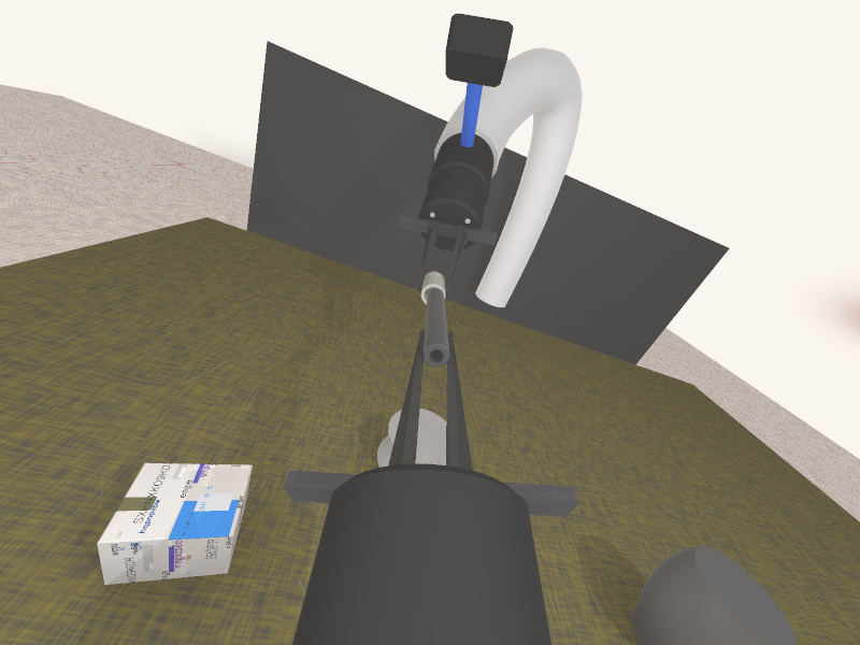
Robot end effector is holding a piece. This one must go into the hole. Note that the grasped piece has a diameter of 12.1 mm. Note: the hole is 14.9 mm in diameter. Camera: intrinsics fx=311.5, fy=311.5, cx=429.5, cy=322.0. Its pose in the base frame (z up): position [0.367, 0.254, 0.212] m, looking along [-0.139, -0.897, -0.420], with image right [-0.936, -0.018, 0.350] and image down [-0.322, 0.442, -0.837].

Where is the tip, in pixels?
[435, 296]

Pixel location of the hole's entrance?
[433, 295]

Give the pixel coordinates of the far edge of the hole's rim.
[432, 303]

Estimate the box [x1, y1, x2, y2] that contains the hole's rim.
[424, 287, 442, 303]

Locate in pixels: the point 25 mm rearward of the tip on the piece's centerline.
[435, 307]

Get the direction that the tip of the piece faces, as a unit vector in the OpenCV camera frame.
[0.01, -0.38, 0.92]

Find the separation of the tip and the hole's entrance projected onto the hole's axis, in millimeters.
27.1

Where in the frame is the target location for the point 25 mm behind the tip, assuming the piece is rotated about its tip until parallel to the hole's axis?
[434, 311]

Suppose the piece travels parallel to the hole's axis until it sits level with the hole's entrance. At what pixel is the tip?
[436, 282]

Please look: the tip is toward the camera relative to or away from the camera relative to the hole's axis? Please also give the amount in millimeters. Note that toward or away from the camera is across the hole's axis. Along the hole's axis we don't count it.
11.5 mm toward

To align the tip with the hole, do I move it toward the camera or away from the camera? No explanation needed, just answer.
Away

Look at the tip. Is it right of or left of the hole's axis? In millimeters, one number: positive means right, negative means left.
1.9

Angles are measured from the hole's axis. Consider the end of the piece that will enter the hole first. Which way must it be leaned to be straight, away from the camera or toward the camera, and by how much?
Toward the camera, 6°

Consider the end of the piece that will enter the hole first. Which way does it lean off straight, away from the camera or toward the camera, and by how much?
Away from the camera, 6°

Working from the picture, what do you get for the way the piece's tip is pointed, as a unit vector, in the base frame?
[-0.02, -1.00, -0.07]

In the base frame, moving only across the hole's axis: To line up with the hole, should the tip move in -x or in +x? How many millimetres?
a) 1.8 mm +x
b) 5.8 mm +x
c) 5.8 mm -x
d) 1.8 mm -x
d

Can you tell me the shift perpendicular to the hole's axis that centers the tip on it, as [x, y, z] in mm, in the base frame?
[-1.8, -0.5, -11.5]
